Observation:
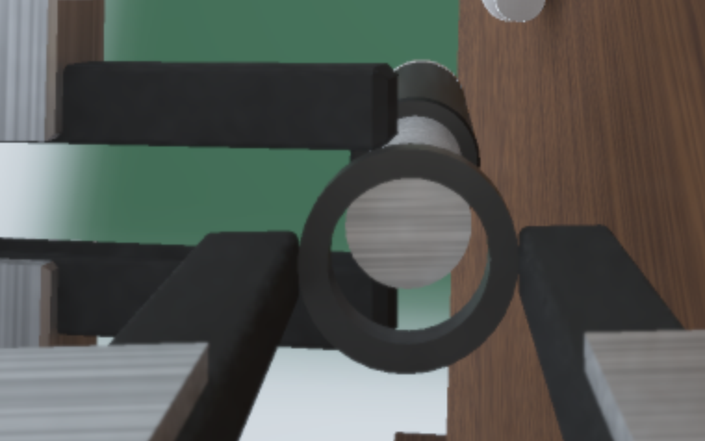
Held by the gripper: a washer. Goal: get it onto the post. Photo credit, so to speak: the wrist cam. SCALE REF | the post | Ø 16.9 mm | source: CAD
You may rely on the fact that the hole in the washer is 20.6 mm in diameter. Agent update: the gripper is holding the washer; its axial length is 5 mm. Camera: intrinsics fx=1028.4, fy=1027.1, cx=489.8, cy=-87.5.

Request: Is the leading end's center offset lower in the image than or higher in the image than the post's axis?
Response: Lower

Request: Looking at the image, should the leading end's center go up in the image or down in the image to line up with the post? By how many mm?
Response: 2.7 mm up

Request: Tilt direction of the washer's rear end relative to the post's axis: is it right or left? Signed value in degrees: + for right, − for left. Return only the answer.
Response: 0

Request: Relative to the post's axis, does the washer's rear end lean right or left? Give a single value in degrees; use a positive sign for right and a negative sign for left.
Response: 0

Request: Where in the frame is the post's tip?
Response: (408, 224)

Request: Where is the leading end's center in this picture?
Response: (409, 250)

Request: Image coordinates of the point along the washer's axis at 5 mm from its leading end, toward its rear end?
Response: (409, 260)

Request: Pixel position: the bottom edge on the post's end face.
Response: (408, 288)

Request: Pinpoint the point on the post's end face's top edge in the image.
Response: (409, 160)

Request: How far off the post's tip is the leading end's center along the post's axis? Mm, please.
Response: Hard to tell from nearly end-on: about 0 to 9 mm. A side view would settle it.

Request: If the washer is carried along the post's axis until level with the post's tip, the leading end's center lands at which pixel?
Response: (410, 245)

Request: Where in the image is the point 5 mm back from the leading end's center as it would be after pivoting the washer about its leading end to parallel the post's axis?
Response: (408, 260)
